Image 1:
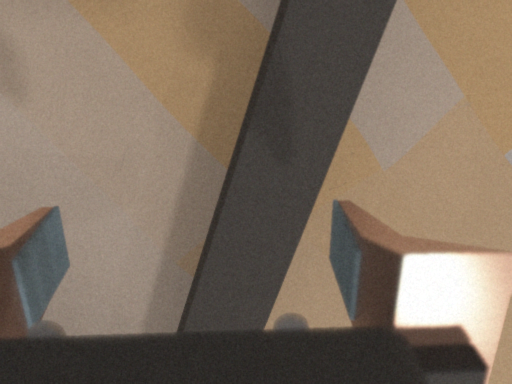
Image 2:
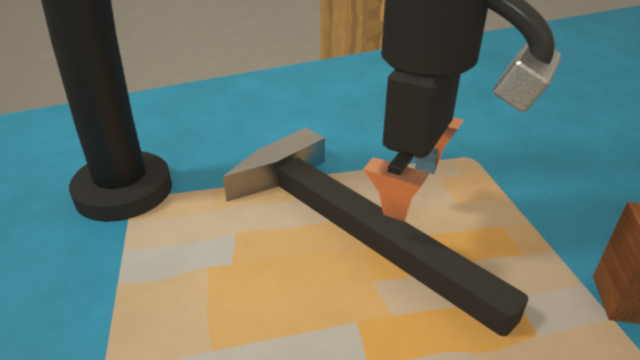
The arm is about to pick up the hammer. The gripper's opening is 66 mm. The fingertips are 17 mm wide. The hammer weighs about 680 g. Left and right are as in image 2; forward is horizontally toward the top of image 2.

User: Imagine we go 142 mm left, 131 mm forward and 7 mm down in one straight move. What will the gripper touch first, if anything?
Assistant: Nothing
